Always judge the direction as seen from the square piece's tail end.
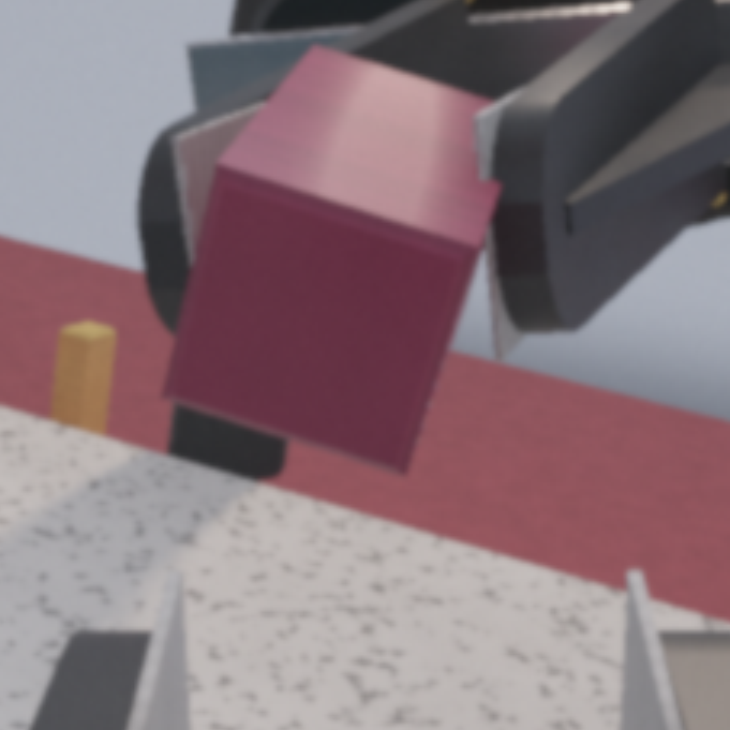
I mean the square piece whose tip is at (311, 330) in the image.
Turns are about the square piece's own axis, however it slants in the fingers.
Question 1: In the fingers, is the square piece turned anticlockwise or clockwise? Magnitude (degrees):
anticlockwise, 24°
